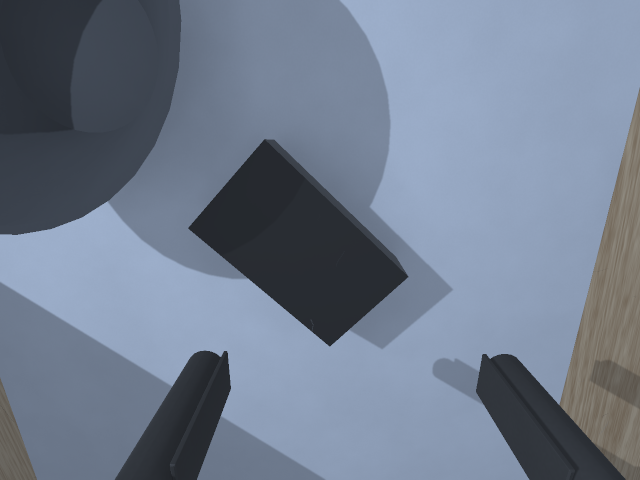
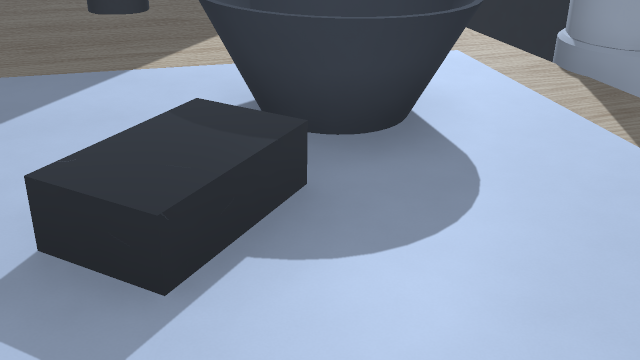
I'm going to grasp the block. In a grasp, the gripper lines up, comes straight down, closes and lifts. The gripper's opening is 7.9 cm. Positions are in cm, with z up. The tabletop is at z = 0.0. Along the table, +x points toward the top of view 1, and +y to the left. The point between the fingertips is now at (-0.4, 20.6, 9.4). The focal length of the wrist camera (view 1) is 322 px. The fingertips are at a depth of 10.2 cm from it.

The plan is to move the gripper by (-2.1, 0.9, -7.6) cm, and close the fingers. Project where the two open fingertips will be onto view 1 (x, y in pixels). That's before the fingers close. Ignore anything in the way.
(255, 309) and (395, 311)

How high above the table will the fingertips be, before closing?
1.8 cm

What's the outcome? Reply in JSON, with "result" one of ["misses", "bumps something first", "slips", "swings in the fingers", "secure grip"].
{"result": "slips"}
